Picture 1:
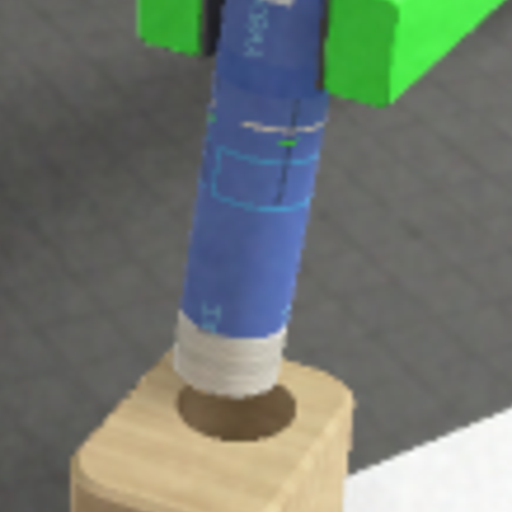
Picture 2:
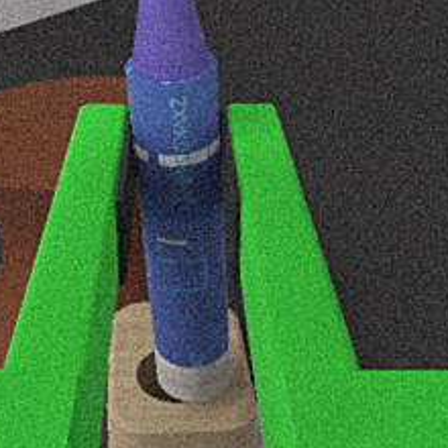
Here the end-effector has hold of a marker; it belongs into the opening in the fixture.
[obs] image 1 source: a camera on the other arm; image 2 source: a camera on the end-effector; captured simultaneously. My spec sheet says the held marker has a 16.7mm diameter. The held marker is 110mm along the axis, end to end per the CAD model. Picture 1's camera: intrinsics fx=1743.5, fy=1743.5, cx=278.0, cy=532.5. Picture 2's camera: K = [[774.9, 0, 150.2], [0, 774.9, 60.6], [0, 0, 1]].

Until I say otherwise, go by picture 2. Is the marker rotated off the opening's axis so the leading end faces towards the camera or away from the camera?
Away
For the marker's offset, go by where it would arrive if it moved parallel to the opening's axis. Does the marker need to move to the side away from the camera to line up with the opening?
Yes
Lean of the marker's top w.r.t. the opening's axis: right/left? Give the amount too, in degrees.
Left, 3 degrees
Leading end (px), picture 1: (224, 373)
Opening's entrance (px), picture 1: (236, 405)
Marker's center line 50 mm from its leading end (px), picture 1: (275, 68)
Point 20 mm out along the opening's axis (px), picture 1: (242, 296)
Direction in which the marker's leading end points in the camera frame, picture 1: [-0.16, 0.81, 0.56]
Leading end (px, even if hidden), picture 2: (194, 374)
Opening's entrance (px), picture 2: (176, 373)
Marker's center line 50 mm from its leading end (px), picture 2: (180, 192)
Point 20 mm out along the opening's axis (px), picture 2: (175, 300)
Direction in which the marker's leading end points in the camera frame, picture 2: [0.08, 0.90, 0.43]
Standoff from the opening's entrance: 2.6 mm
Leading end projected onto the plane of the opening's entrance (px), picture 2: (194, 383)
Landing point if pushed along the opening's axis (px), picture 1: (223, 387)
